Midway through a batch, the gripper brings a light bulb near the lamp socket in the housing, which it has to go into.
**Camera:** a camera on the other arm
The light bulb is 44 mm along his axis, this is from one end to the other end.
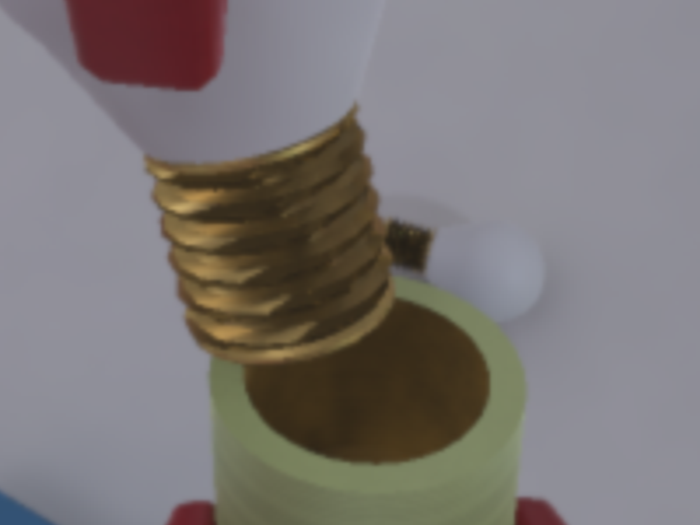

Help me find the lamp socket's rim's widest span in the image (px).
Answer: 247 px
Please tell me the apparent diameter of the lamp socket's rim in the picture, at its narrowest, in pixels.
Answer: 170 px
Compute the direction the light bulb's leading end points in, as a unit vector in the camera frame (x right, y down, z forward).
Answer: [0.23, 0.92, 0.30]
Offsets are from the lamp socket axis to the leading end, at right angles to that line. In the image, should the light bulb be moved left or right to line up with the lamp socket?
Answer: Right
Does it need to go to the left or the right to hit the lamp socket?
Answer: right
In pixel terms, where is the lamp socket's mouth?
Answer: (365, 372)
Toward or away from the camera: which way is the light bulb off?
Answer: Away from the camera
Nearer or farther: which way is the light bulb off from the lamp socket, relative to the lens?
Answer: Farther
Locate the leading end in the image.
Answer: (292, 310)
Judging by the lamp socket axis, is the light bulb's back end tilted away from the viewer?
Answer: yes
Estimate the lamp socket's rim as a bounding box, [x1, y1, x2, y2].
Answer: [244, 293, 490, 463]
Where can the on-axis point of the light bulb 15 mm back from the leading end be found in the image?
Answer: (241, 97)
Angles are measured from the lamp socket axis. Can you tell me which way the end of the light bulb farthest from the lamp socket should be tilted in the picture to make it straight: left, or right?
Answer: Right
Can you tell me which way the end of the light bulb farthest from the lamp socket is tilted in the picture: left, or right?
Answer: Left
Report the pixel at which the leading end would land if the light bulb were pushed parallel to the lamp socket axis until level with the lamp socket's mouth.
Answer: (293, 331)
